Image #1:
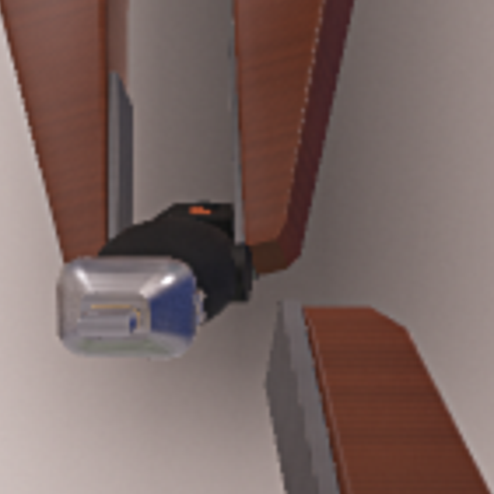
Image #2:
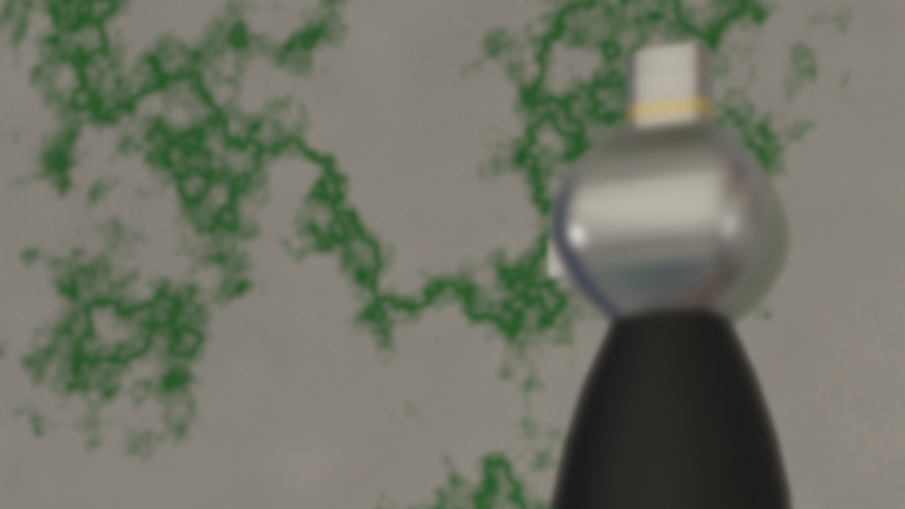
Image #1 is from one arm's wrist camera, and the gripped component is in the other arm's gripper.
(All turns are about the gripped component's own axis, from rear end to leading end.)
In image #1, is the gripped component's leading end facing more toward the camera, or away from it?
Toward
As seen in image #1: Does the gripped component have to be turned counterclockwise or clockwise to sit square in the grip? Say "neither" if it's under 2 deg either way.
Counterclockwise
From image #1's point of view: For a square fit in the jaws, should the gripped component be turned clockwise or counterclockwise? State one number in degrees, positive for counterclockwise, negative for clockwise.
15
